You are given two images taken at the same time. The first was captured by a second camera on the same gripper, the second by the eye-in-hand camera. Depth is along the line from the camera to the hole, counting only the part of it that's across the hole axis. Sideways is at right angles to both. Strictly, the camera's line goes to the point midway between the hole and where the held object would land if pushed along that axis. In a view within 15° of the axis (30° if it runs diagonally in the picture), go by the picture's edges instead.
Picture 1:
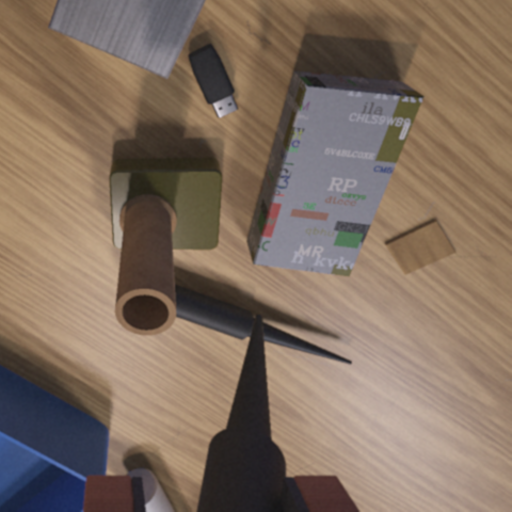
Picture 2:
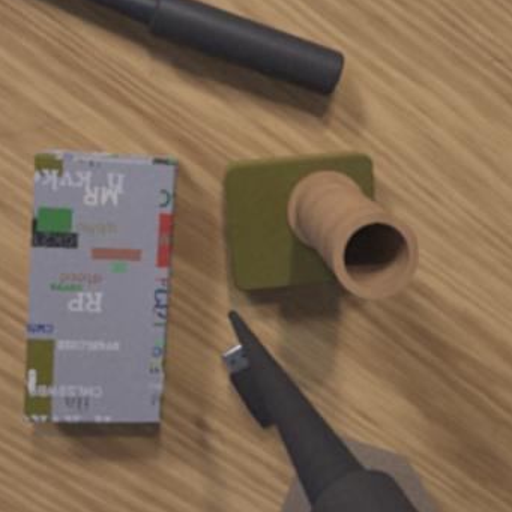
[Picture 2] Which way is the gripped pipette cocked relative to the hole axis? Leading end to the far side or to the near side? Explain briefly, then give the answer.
If it were straight, the gripped pipette would be seen about 19° from end-on
It's seen about 35° from end-on
Its back end leans 35 - 19 = 16° to the far side, so its leading end points to the near side
=> Near side

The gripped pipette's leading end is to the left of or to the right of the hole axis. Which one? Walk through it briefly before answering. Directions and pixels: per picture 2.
Leading end at (232, 314), hole at (376, 255)
Gap along the axis ≈ 7.9 mm
Pushed straight in, it lands at (229, 302)
Its miss has a component of 149.7 px left
Scale that way ≈ 4.73 px/mm
Offset = 149.7 / 4.73 = 31.6 mm
=> Left

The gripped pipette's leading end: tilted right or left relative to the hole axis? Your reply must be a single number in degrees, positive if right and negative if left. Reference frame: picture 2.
-6
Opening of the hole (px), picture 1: (145, 312)
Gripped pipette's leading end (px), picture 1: (258, 317)
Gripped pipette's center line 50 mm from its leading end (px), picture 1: (247, 445)
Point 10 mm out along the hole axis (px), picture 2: (389, 267)
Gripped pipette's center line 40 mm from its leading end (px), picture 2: (313, 446)
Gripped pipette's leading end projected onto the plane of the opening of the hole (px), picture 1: (254, 298)
